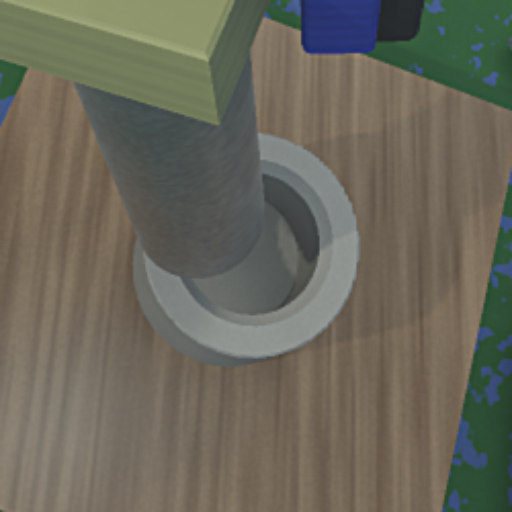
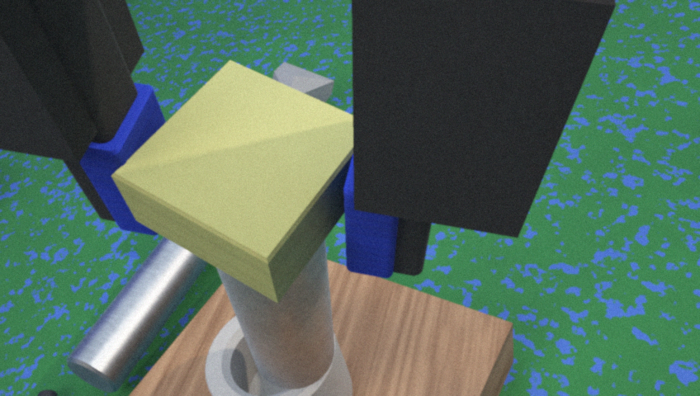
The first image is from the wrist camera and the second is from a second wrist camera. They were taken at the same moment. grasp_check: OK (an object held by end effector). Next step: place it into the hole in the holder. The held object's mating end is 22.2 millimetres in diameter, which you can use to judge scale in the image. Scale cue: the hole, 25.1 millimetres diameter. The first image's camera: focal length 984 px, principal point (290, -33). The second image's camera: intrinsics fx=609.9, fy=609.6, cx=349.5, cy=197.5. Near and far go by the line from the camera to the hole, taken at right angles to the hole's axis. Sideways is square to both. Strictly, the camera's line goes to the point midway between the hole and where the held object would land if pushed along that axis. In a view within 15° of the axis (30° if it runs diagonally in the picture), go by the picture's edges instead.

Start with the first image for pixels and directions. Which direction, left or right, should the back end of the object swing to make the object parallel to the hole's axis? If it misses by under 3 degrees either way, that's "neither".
right
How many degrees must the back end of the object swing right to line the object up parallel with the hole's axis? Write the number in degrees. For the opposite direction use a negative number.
13
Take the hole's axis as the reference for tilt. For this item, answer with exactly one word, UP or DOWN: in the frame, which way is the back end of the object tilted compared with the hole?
UP
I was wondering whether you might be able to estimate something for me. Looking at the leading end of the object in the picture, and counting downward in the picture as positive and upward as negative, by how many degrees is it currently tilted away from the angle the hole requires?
+9°
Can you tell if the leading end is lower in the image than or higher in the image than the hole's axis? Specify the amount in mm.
2.4 mm higher
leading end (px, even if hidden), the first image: (200, 215)
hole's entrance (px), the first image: (254, 239)
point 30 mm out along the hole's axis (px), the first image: (289, 205)
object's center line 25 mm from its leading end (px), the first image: (185, 156)
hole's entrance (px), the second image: (269, 352)
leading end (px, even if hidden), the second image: (294, 350)
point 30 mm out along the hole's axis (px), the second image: (236, 290)
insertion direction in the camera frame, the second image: [0.19, 0.71, 0.68]
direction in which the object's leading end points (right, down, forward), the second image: [0.01, 0.57, 0.82]
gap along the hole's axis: 7.0 mm
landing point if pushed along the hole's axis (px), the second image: (301, 363)
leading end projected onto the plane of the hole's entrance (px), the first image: (195, 223)
